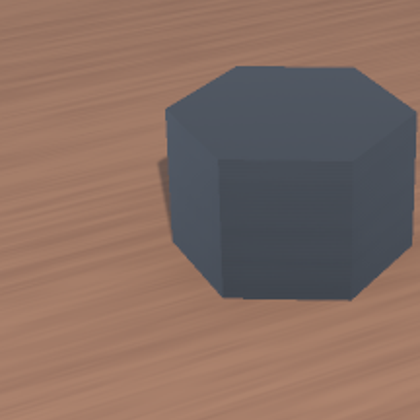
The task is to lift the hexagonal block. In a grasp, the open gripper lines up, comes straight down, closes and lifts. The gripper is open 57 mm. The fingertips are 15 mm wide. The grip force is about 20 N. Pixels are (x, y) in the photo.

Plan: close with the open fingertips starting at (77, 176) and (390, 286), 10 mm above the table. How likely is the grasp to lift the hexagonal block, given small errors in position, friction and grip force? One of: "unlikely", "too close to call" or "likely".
too close to call
